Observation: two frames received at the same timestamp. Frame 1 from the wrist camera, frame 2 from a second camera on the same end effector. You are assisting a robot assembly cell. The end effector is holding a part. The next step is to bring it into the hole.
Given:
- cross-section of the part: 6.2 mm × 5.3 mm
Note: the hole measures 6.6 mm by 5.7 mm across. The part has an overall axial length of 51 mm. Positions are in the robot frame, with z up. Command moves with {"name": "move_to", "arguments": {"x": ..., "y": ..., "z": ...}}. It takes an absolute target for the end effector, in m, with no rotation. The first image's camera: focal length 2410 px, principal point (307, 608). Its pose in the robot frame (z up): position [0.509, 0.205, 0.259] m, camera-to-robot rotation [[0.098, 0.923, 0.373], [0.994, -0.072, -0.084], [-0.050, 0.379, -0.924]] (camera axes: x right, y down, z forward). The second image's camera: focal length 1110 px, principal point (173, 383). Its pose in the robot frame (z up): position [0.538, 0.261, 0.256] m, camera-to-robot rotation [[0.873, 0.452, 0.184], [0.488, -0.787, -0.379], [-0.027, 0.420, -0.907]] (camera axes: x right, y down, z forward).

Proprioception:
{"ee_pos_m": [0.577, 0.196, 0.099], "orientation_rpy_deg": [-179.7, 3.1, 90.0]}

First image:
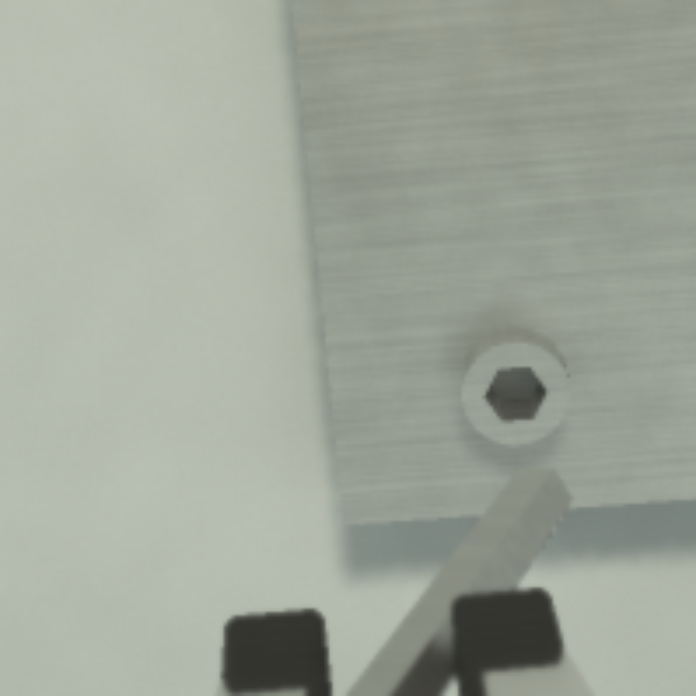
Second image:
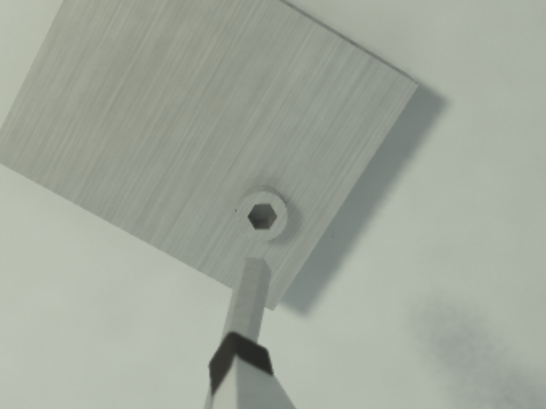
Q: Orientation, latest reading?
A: [-179.7, 3.1, 90.0]
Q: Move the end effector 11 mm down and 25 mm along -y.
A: {"name": "move_to", "arguments": {"x": 0.577, "y": 0.171, "z": 0.088}}
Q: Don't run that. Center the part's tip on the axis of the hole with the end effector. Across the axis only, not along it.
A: {"name": "move_to", "arguments": {"x": 0.581, "y": 0.195, "z": 0.099}}
